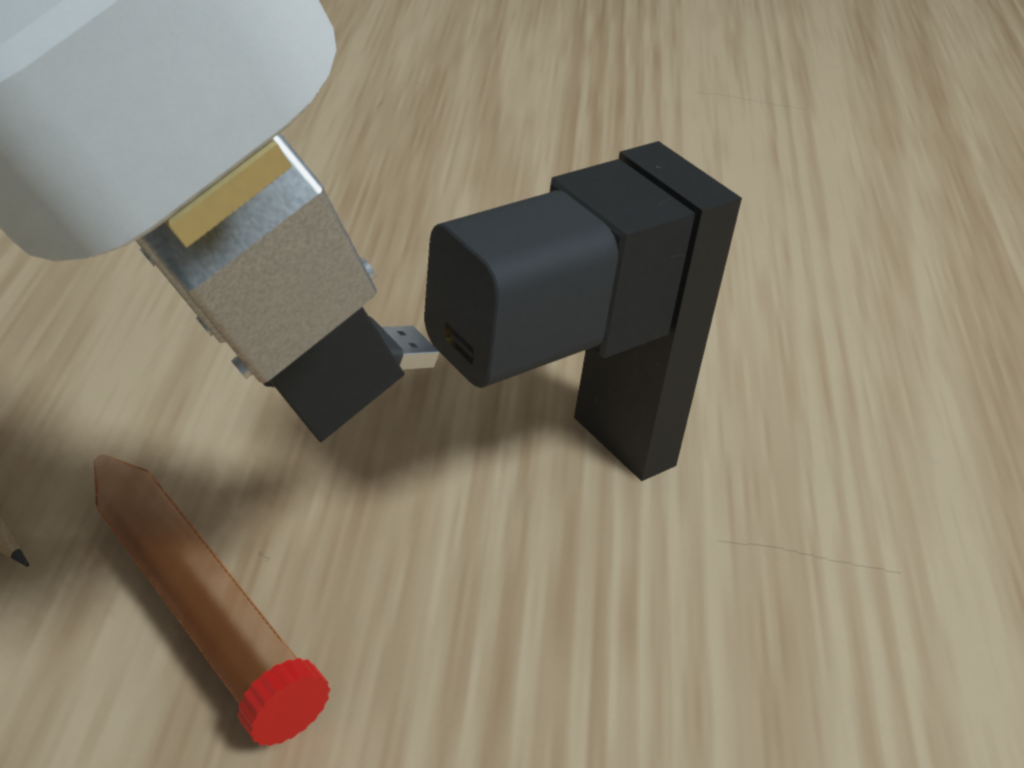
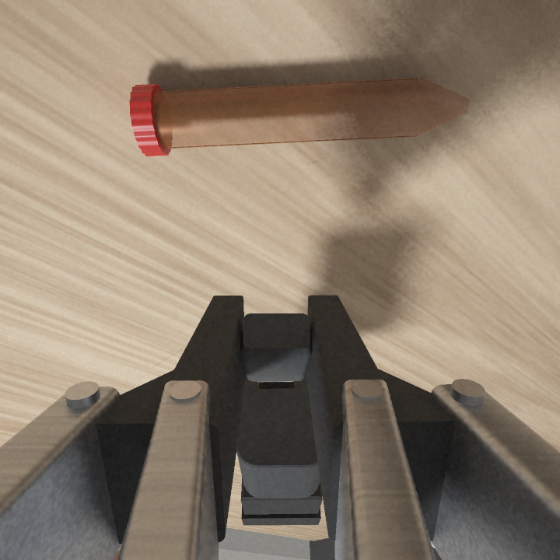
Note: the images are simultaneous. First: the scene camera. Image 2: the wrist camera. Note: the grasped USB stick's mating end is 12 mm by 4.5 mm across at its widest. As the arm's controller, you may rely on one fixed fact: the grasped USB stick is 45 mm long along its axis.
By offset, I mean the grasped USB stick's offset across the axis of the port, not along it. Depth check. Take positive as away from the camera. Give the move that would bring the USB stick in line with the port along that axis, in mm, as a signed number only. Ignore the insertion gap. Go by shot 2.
+3.2
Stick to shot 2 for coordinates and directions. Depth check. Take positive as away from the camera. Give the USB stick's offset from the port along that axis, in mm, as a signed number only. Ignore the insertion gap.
-3.2
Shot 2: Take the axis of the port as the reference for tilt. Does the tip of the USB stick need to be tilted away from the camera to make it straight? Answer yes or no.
no
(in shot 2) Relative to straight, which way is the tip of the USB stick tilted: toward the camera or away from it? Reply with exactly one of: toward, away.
away
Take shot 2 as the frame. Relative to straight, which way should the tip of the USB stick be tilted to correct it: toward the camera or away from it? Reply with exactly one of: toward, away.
toward
